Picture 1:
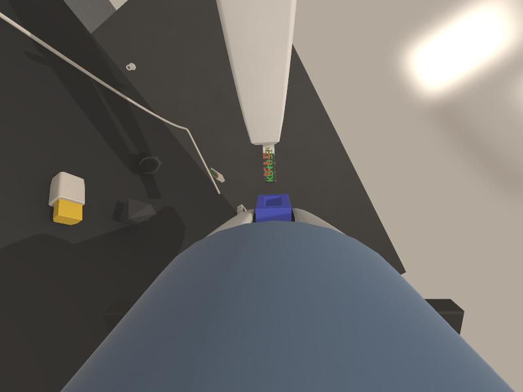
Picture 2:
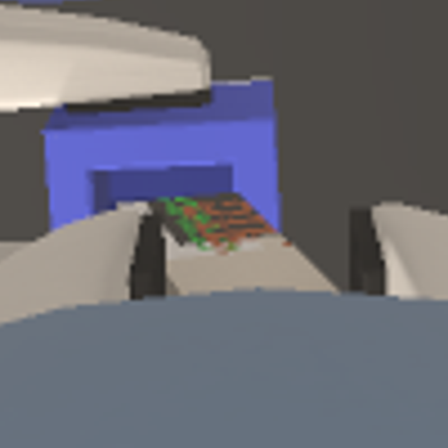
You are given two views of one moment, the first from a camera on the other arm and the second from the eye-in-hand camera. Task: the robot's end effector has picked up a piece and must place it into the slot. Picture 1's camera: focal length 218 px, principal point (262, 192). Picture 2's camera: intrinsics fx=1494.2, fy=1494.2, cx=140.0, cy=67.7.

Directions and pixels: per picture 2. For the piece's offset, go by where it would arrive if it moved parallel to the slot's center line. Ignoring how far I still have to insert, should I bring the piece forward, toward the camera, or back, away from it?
I should bring it back.

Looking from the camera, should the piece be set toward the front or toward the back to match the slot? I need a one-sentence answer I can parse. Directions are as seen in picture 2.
It should be set toward the back.

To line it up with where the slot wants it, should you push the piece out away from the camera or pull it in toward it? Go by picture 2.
Push out

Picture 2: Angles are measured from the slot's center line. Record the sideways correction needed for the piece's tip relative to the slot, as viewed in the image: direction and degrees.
Right, 16°

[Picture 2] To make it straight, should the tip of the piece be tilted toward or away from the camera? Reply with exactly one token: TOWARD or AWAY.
TOWARD

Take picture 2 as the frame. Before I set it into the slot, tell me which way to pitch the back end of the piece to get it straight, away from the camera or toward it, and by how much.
Away from the camera by 4°

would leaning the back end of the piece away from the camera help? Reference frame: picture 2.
yes

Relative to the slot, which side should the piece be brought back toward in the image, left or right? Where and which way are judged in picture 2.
Left

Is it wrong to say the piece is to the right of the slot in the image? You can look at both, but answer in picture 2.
No

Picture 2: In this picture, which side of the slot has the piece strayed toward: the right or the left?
It has strayed toward the right.
